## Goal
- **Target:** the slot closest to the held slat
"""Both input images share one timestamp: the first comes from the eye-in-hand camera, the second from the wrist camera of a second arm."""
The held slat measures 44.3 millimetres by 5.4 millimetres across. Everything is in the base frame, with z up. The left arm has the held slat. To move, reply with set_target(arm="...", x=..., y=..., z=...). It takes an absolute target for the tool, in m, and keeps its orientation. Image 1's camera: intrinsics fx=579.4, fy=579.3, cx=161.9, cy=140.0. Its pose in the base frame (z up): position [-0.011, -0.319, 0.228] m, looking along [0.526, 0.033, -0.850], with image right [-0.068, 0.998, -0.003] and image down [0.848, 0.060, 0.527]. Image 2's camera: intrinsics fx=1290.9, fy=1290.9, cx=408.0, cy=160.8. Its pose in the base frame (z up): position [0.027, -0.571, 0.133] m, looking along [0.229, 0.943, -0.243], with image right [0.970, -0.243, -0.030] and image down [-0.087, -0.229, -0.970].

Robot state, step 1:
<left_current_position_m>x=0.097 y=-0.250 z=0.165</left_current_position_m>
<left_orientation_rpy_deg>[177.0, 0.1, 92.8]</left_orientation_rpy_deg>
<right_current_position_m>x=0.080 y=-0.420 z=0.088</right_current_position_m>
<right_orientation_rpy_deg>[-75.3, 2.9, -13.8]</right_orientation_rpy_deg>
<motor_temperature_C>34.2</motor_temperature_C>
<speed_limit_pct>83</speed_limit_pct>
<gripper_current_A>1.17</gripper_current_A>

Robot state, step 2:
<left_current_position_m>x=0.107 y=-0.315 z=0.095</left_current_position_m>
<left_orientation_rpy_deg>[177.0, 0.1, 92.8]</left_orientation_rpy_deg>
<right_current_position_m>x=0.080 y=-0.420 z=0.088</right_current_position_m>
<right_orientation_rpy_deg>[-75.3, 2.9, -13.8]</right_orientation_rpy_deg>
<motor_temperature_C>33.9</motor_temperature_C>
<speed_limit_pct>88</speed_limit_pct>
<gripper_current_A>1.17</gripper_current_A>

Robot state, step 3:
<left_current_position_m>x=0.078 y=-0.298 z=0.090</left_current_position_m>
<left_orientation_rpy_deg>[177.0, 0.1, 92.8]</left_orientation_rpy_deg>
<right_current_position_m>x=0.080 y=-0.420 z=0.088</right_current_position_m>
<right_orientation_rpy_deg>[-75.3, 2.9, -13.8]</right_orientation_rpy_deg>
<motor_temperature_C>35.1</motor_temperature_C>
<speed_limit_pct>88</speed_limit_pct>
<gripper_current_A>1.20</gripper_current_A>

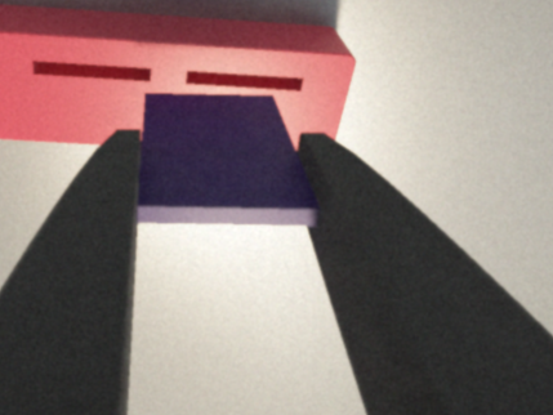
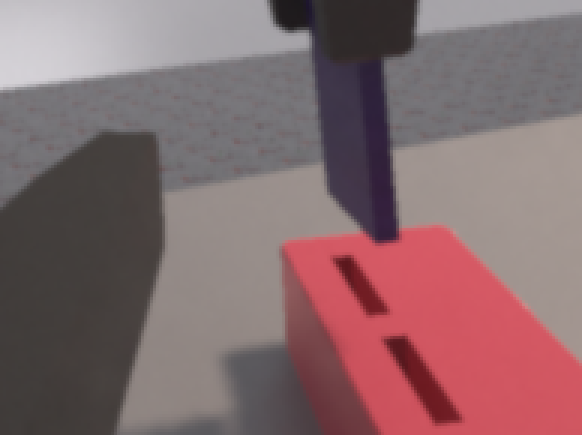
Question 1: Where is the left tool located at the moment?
x=0.078 y=-0.298 z=0.090
